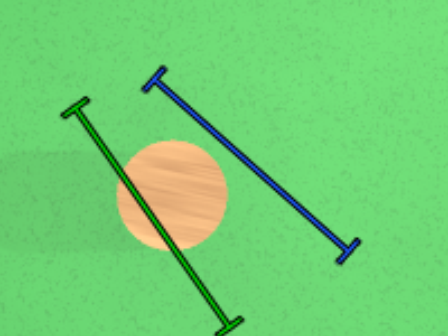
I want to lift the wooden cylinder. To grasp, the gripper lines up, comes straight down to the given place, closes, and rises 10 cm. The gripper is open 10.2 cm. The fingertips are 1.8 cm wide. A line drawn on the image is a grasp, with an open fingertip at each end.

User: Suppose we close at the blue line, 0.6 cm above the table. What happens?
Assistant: A finger catches its edge, and pushes it aside.
